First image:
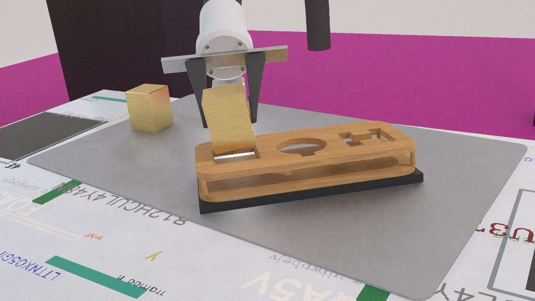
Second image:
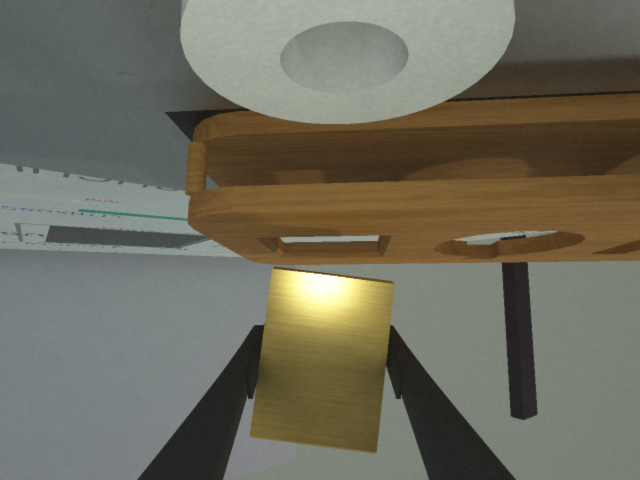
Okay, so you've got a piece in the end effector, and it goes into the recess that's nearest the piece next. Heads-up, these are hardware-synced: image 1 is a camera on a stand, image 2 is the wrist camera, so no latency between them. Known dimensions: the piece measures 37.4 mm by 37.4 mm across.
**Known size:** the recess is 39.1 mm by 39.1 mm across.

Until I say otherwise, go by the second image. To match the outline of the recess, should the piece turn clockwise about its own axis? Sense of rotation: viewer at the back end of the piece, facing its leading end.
no
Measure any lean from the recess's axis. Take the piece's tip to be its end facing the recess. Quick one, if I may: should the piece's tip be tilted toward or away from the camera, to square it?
Away
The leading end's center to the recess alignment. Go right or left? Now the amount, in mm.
left, 1.6 mm
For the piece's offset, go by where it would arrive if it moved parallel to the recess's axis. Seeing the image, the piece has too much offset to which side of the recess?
The right
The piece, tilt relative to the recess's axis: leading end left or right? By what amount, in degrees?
right, 7°
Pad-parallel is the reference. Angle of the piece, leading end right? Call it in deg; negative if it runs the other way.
7
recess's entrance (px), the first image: [235, 154]
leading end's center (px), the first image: [235, 142]
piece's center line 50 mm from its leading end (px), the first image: [222, 91]
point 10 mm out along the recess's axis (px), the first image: [233, 143]
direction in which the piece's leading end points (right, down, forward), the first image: [0.21, 0.89, 0.41]
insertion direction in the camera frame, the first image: [0.09, 0.95, 0.31]
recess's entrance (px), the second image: [327, 248]
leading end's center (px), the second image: [332, 274]
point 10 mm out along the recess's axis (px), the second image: [327, 275]
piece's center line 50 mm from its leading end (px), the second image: [314, 421]
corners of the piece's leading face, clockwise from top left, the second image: [275, 266], [392, 281], [376, 280], [285, 268]
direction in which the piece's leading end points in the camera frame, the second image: [0.12, -0.99, 0.09]
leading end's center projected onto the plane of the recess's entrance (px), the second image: [331, 246]
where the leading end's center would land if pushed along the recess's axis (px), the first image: [236, 152]
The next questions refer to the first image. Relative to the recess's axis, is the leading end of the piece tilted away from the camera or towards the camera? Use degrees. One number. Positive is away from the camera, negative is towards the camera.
6
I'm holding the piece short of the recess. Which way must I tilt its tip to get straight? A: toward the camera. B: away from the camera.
A
